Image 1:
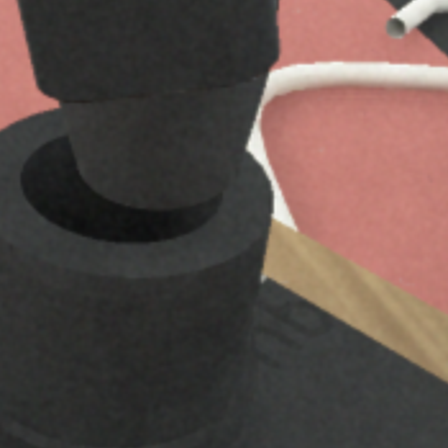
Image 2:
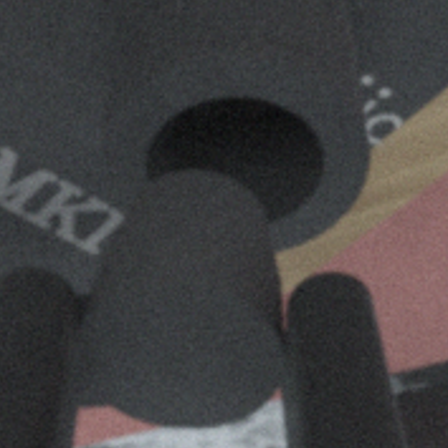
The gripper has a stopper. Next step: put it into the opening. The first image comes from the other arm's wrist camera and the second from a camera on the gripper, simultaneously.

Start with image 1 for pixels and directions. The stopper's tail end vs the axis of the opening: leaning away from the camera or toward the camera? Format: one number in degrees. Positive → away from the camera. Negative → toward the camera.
-5
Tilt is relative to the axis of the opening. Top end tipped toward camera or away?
toward
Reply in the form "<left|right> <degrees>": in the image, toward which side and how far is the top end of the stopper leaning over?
left 5
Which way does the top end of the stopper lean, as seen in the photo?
Left
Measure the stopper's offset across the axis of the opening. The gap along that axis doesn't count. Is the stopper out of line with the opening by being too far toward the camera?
Yes
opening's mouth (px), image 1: (121, 182)
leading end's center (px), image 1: (159, 157)
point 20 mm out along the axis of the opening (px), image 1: (135, 33)
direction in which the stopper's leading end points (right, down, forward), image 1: [0.03, 0.74, 0.67]
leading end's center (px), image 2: (197, 225)
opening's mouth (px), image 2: (234, 167)
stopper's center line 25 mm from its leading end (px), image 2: (180, 356)
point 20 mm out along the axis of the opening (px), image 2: (238, 273)
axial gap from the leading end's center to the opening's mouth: 7 mm
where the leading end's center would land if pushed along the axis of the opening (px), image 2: (197, 188)
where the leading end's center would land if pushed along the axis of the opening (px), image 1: (153, 209)
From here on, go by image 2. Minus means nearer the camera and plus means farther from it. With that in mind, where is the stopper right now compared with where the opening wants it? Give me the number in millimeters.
+4 mm
